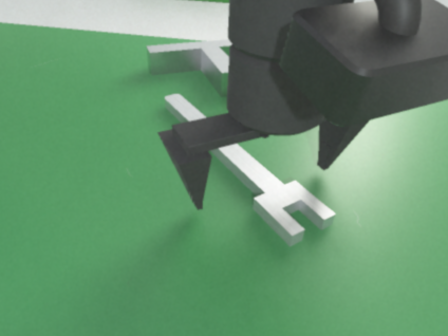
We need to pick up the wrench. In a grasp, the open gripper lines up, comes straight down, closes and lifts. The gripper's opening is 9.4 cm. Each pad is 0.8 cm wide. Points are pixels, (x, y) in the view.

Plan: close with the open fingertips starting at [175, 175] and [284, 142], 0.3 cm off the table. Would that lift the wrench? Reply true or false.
true
